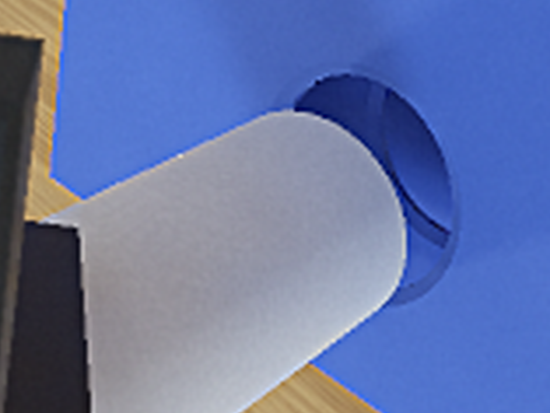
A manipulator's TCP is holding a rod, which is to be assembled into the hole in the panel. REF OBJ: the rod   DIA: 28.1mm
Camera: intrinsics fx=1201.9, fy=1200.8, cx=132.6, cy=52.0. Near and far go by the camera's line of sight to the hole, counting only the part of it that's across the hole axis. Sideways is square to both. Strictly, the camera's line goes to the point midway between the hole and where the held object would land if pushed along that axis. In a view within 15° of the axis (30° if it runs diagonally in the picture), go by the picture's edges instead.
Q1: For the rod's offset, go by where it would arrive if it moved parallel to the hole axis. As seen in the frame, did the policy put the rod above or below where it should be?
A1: Below
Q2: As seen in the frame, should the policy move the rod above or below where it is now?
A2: Above
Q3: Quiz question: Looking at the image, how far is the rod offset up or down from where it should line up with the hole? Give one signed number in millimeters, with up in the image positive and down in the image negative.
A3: -1.8 mm
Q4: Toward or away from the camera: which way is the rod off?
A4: Toward the camera
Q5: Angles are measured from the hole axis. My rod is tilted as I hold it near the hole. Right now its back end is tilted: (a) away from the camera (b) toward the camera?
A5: b
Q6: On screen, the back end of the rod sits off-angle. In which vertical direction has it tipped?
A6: Down
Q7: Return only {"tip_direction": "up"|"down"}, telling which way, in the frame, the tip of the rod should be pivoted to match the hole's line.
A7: {"tip_direction": "down"}
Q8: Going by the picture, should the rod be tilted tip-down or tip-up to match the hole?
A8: tip-down
